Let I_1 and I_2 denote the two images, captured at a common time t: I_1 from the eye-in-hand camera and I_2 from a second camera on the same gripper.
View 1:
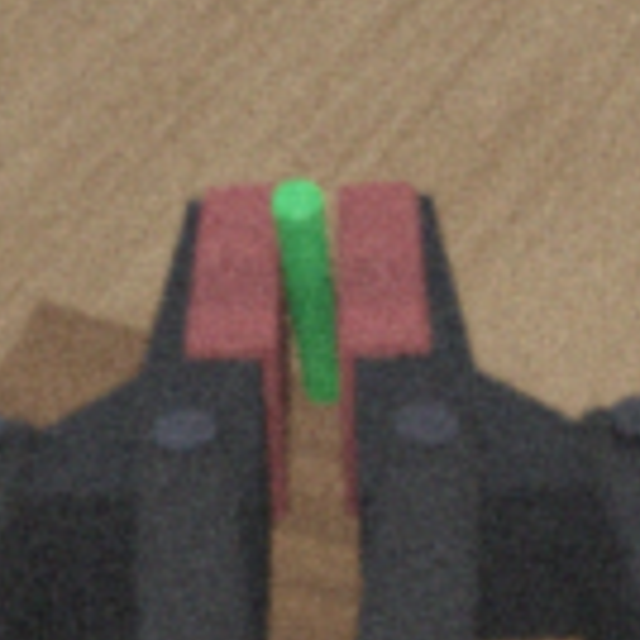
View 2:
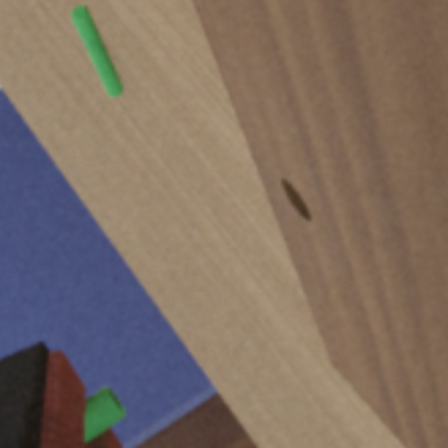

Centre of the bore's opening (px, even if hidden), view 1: (389, 476)
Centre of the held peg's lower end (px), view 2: (118, 399)
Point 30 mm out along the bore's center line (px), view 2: (82, 345)
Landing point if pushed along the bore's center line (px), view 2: (340, 250)
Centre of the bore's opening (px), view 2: (296, 200)
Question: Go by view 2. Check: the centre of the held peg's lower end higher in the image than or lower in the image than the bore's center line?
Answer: Lower
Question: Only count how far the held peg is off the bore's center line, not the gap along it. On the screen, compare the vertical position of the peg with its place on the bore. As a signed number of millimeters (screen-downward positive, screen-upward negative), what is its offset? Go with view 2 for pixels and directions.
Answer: +8 mm
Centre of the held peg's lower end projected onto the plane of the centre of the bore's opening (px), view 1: (349, 535)
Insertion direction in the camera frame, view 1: [0.02, 0.76, 0.65]
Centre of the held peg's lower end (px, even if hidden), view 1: (325, 388)
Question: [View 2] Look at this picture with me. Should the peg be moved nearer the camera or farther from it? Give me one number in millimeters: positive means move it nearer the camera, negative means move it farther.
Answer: -4 mm
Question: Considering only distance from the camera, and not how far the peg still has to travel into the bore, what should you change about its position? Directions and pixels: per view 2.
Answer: Move it farther from the camera
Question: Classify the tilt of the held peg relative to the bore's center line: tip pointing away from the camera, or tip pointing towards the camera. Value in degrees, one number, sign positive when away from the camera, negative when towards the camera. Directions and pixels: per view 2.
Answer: 0
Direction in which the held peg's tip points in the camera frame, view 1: [0.02, 0.76, 0.65]
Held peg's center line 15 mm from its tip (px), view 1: (311, 294)
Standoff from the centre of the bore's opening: 30 mm
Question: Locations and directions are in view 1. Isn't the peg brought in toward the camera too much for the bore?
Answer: Yes
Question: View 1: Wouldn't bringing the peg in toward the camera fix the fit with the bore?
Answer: No
